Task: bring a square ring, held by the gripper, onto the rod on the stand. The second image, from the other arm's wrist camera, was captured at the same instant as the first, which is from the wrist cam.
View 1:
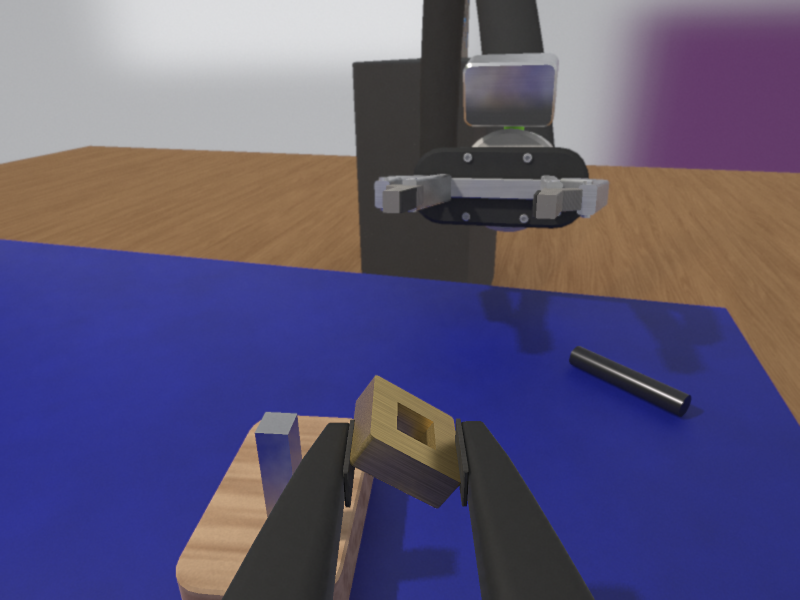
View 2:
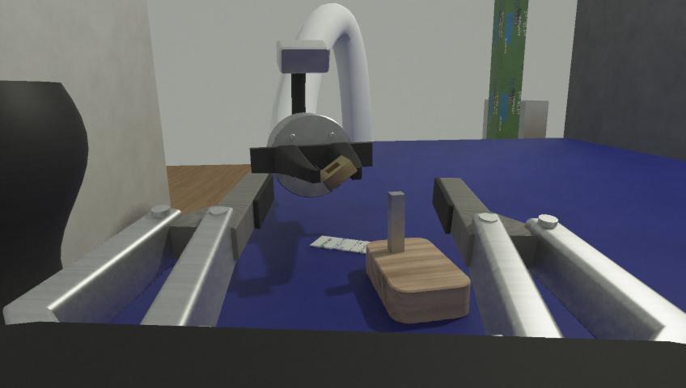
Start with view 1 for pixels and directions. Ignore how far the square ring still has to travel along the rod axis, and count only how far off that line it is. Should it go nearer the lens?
No
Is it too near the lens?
Yes
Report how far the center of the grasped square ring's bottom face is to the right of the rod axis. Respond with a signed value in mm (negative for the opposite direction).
+28.1
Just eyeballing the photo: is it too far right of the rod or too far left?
It's too far right.
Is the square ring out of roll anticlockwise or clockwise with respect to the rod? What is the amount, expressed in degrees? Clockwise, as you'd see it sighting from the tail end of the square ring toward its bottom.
Anticlockwise, 6°
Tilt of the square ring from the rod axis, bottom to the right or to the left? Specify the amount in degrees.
Left, 34°
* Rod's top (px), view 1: (276, 422)
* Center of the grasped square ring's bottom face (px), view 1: (394, 451)
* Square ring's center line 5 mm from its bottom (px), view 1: (406, 436)
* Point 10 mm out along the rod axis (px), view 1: (272, 391)
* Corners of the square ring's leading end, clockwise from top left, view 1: (355, 399), (433, 441), (439, 511), (347, 464)
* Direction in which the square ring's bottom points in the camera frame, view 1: [-0.55, 0.77, 0.33]
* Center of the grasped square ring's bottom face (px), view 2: (339, 177)
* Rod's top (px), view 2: (396, 193)
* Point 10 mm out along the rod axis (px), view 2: (396, 178)
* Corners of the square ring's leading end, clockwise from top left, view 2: (322, 184), (348, 164), (358, 170), (330, 192)
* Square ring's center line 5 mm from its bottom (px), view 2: (335, 172)
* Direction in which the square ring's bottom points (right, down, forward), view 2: [0.55, 0.76, 0.34]
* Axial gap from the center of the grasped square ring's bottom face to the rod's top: 8.4 mm
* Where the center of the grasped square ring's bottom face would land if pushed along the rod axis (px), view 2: (340, 189)
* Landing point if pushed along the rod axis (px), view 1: (395, 480)
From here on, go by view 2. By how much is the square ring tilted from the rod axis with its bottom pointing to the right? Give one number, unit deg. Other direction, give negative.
+32
